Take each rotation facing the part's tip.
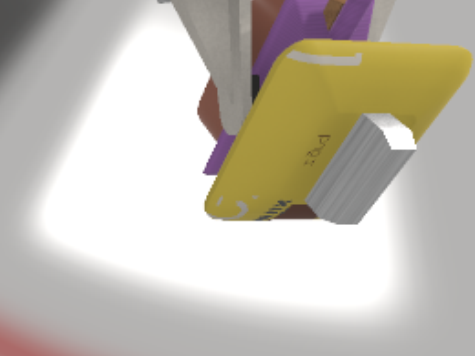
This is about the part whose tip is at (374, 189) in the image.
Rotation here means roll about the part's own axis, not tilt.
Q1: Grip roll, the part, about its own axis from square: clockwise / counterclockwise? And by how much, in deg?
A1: clockwise, 10°
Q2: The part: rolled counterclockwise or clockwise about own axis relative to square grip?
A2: clockwise
